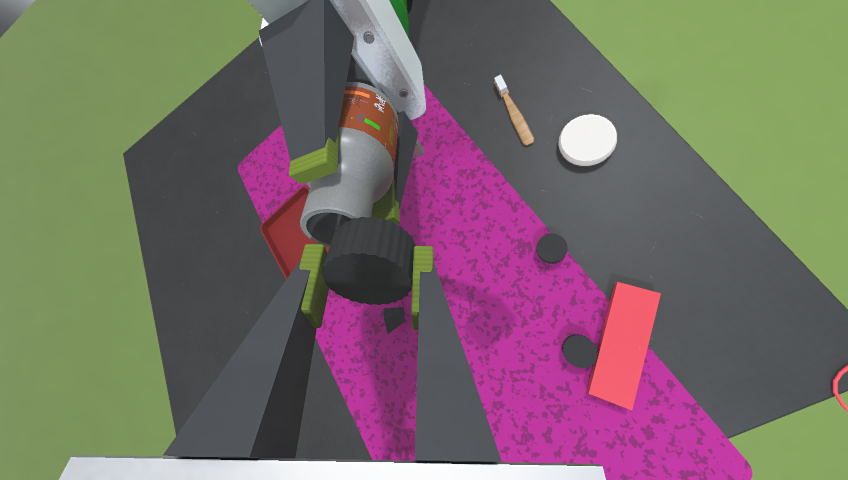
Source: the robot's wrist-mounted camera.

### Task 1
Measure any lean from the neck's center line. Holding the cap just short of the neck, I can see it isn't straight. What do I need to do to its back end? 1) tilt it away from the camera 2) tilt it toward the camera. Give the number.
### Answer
1

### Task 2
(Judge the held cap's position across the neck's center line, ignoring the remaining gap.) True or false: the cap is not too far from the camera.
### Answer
False

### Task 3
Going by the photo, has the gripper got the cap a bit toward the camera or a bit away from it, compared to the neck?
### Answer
A bit away from the camera, 3 mm.

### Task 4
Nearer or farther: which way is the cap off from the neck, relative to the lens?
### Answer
Farther

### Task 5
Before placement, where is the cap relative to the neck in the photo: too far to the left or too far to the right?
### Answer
It's too far to the right.

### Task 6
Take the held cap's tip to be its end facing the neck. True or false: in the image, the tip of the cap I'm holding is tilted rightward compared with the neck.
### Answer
True
